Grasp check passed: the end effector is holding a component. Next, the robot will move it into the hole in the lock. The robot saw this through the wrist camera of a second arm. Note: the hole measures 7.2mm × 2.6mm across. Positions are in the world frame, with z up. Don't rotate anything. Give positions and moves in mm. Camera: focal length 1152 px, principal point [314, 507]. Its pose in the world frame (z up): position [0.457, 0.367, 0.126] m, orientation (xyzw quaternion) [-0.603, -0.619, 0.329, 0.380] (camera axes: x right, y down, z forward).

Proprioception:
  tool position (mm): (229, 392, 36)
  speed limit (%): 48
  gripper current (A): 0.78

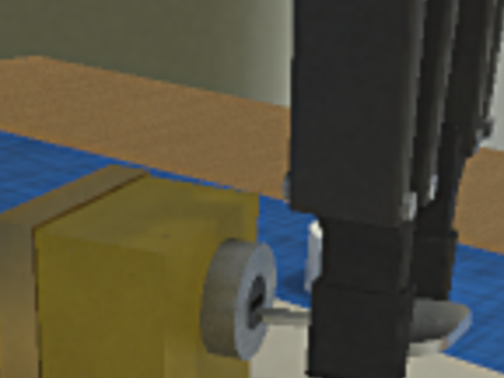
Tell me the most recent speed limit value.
48%
